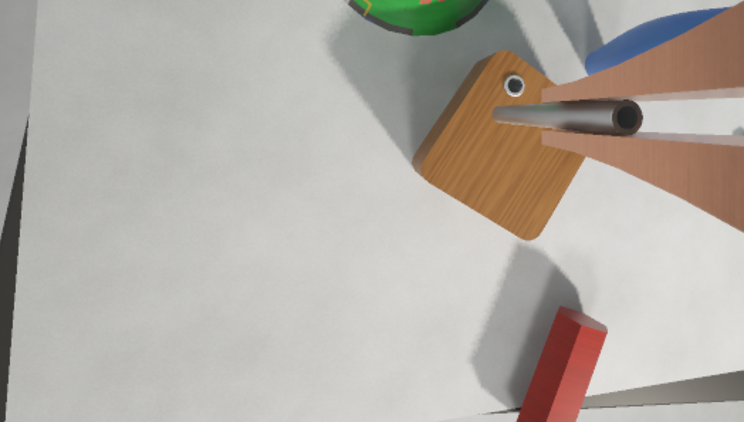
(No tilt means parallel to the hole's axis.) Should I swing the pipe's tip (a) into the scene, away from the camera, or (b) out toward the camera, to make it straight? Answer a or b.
b

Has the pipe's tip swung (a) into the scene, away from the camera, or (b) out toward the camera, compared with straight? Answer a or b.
a

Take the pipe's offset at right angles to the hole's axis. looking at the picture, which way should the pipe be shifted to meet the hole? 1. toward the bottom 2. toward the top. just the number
2

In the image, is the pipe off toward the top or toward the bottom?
Bottom

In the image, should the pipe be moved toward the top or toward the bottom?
Top

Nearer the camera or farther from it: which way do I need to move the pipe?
Farther from it.

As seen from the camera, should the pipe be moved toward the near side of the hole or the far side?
far

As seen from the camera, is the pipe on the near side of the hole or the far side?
near
